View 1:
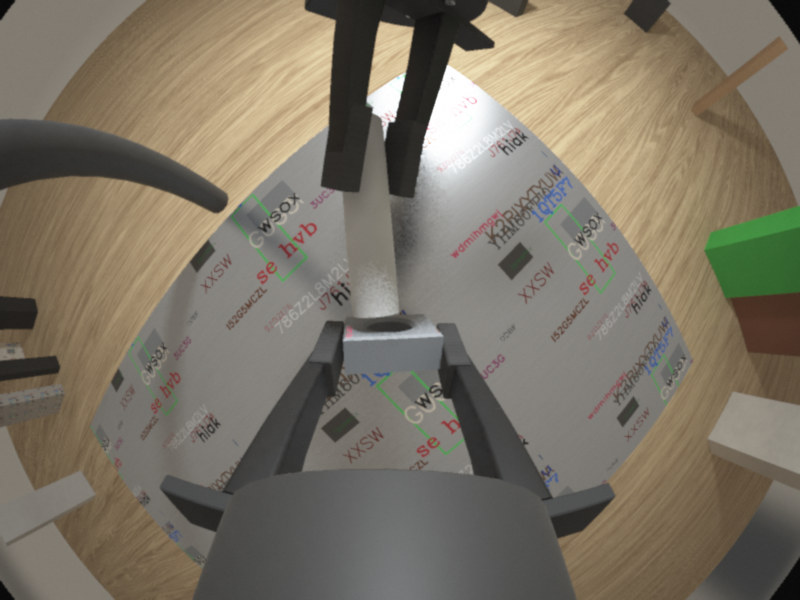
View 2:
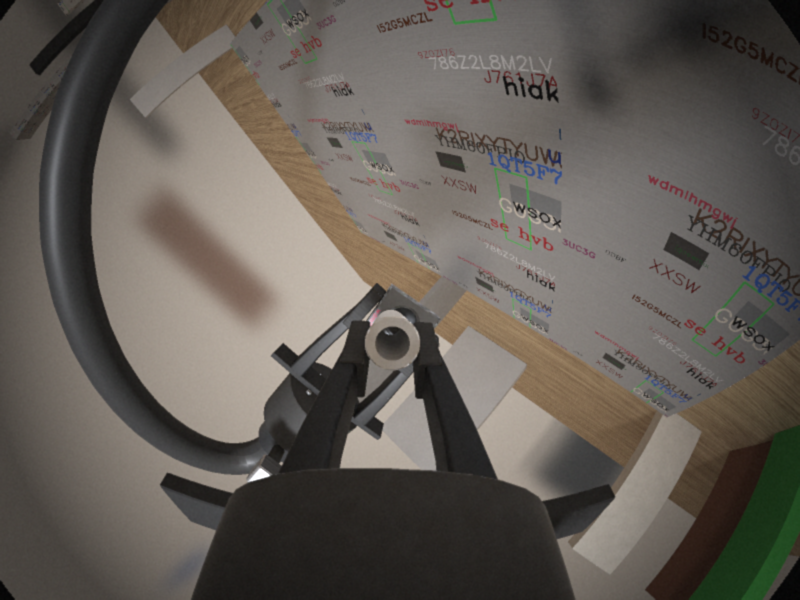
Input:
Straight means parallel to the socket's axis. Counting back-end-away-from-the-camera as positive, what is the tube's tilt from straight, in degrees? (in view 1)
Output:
7 degrees
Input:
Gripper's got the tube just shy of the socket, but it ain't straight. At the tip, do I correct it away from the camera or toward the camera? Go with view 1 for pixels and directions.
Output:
Away
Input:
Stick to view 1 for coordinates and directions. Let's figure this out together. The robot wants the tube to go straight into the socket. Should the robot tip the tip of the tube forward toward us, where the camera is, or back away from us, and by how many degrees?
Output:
Back away from us, 7 degrees.
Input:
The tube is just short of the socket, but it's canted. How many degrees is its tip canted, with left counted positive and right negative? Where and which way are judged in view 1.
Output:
-5°
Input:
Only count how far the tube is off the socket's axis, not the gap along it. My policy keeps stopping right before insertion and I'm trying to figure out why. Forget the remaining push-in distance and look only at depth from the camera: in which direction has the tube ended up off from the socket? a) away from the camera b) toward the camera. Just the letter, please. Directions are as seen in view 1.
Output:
b
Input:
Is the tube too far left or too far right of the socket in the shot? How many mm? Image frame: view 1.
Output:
Left, 7 mm
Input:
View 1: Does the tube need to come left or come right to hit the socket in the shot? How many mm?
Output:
Right, 7 mm
